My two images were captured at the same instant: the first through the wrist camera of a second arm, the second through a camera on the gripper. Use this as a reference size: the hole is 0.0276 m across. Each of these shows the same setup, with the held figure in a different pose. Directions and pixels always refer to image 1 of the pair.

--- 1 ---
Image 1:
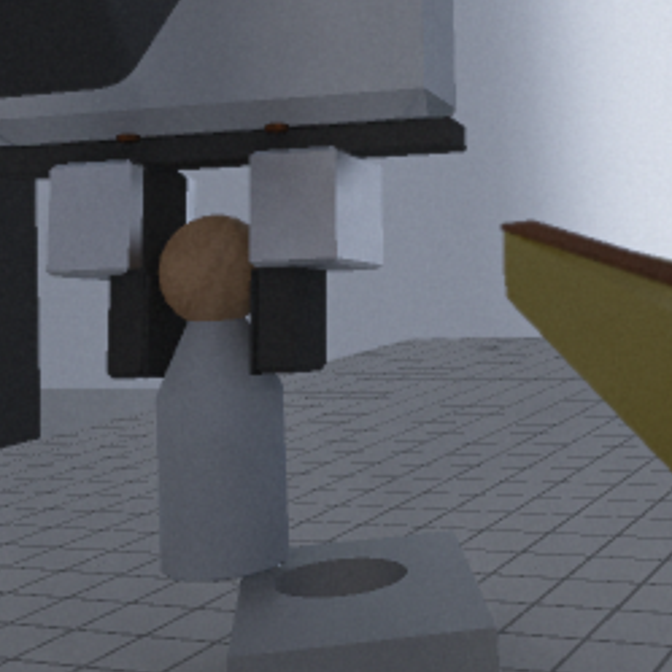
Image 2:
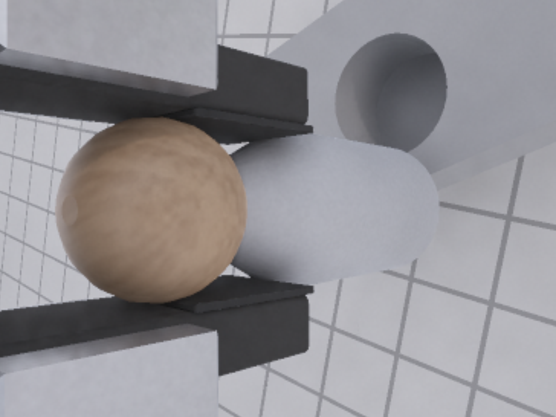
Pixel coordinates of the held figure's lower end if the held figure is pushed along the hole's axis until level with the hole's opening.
[226, 577]

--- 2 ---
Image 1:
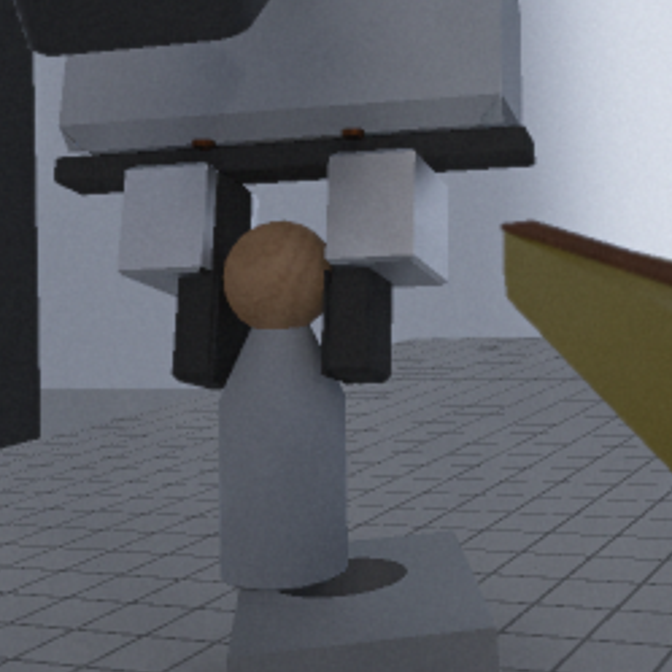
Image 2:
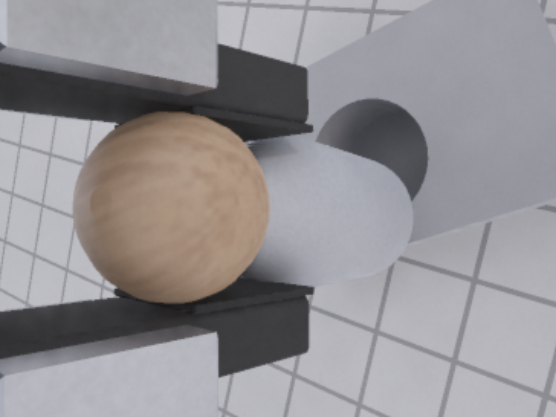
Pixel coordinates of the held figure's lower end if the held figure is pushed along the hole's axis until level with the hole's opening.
[284, 574]

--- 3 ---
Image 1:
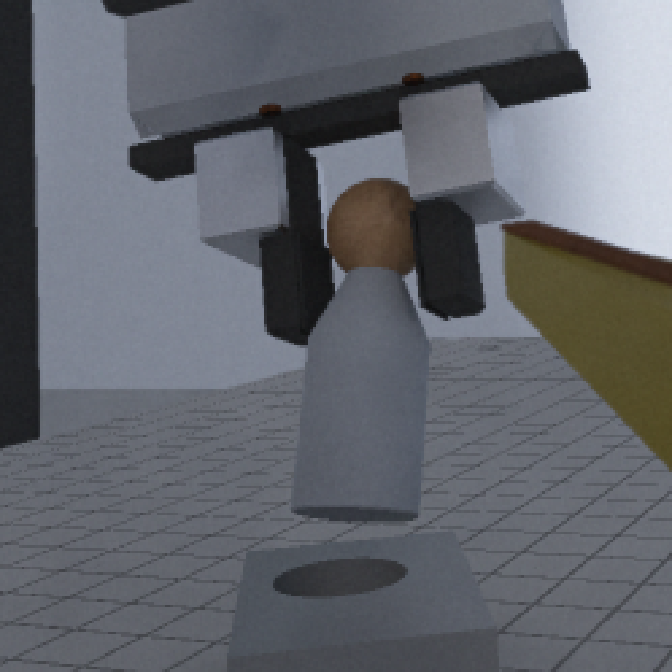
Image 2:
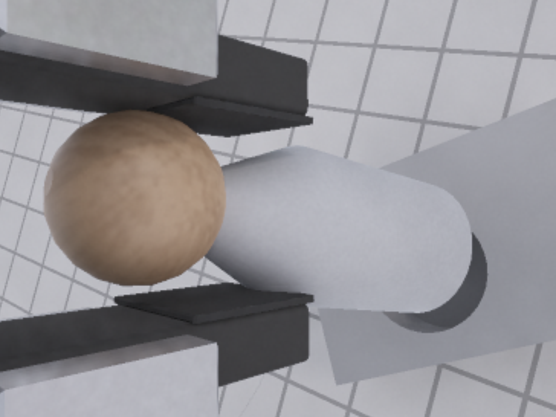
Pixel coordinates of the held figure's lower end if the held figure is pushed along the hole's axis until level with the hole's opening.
[357, 579]
